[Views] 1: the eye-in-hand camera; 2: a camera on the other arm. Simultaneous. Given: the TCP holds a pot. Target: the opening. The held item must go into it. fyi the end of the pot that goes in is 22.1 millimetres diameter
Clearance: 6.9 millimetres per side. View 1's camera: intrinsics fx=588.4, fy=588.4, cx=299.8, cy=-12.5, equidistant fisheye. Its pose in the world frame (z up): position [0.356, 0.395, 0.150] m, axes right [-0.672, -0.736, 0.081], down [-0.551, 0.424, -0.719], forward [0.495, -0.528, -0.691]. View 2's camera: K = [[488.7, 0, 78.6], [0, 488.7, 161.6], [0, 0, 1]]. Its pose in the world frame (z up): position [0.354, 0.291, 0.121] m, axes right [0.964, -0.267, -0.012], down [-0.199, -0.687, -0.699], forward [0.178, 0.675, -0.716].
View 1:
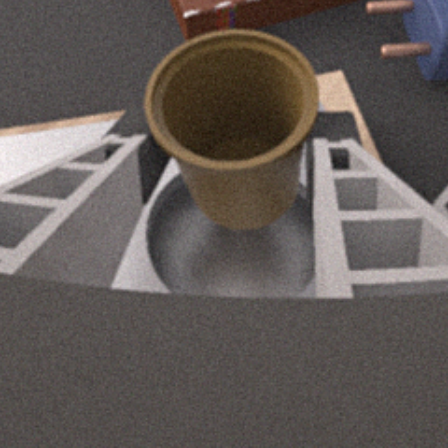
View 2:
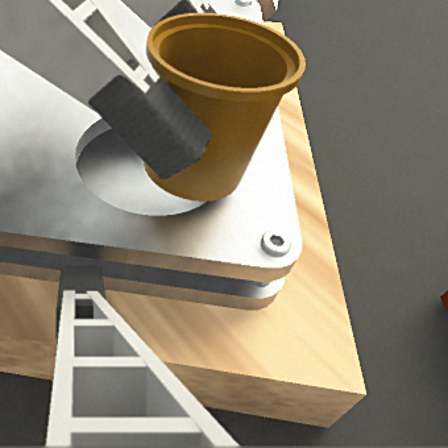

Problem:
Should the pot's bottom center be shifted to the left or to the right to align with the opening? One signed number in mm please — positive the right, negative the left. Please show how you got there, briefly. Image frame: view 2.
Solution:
Bottom at [191, 165], opening at [150, 156]
Gap along the axis ≈ 2.7 mm
Pushed straight in, it lands at [190, 173]
Its miss has a component of 42.6 px to the right
Scale that way ≈ 4.32 px/mm
Offset = 42.6 / 4.32 = 9.9 mm
Answer: -9.9
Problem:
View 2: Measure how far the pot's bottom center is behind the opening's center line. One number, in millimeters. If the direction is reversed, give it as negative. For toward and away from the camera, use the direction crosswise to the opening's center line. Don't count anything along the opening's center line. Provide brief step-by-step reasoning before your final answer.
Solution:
View 2: bottom at [191, 165], opening at [150, 156]
View 1: bottom at [244, 181], opening at [235, 232]
Let g be the gap along the axis, d the offset away from view 2's camera, and s the offset to the right in view 2
s ≈ 9.9 mm
In view 2 it looks -1.0 mm out along the axis: 0.71 g + 0.7 d - 0.04 s = -1.0
In view 1 it looks 2.2 mm across the axis (right is positive): -0.99 d - 0.14 s = 2.2
Solving: g = 2.7 mm, d = -3.6 mm
Answer: -3.6
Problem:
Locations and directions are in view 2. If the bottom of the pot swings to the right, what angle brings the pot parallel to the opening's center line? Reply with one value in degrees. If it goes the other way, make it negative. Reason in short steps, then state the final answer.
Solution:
Bottom at [191, 165]
20 mm back along its center line: [212, 92]
If it were straight, that would be at [207, 95]
The difference has a component of 4.5 px to the right
At about 5.17 px/mm, that's 4.5 / 5.17 = 0.9 mm
Its top leans asin(0.9 / 20) = 3° that way, so its bottom points to the left
Answer: 3
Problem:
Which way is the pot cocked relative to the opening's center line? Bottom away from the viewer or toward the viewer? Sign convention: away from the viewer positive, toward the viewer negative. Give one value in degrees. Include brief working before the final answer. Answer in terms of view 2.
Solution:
Bottom at [191, 165]
20 mm back along its center line: [212, 92]
If it were straight, that would be at [207, 95]
The difference has a component of 4.5 px away from the viewer
At about 3.04 px/mm, that's 4.5 / 3.04 = 1.5 mm
Its top leans asin(1.5 / 20) = 4° that way, so its bottom points toward the viewer
Answer: -4
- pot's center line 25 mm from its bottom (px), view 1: [233, 110]
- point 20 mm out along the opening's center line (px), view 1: [234, 188]
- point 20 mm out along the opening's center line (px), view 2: [158, 88]
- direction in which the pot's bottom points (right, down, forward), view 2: [-0.05, 0.74, 0.67]
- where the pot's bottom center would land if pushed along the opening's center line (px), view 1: [244, 187]
